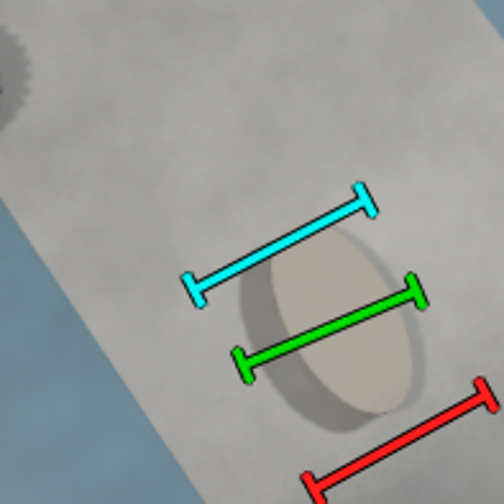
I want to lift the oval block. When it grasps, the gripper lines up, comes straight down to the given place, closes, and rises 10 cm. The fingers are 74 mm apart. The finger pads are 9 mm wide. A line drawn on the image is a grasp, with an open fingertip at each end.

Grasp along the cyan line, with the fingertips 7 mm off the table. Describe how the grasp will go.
It slips out as the fingers close.
